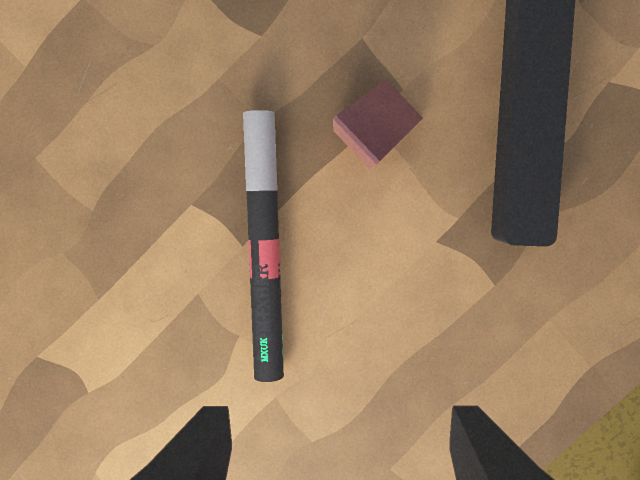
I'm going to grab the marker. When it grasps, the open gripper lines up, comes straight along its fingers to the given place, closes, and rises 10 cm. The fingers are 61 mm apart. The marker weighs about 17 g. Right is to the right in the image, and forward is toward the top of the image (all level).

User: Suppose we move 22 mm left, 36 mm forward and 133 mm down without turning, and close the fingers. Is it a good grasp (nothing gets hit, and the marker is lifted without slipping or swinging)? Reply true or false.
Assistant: true

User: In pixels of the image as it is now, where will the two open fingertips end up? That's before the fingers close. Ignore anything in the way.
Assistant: (239, 246) and (354, 245)

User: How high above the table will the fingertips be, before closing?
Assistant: 7 mm
